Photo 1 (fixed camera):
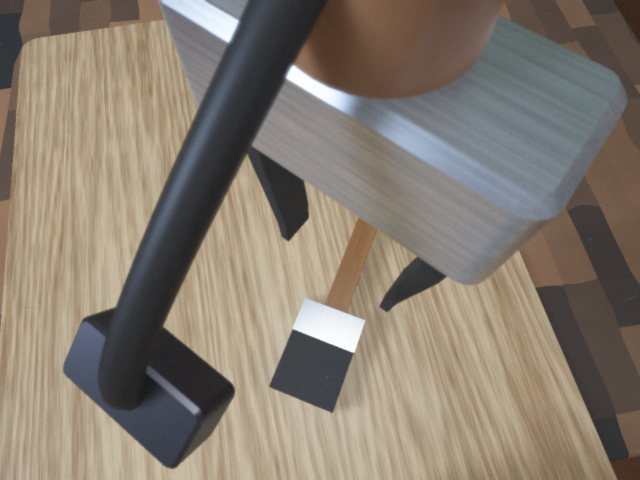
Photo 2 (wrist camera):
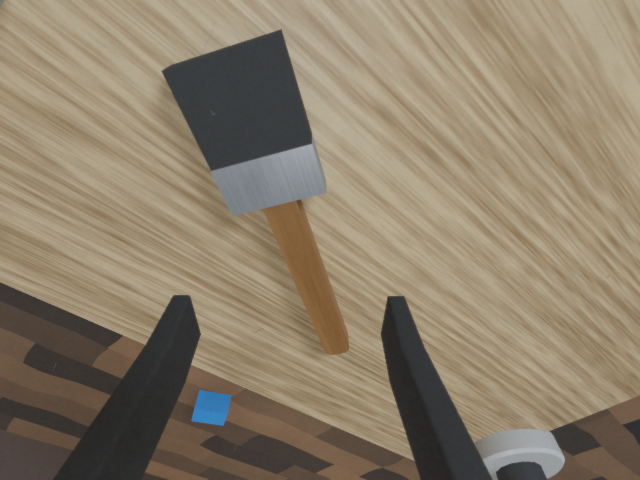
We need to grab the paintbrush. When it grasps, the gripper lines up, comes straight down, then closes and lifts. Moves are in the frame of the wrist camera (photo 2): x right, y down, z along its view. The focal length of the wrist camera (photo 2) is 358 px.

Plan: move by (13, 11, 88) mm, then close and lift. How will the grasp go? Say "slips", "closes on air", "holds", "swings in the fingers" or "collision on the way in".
holds
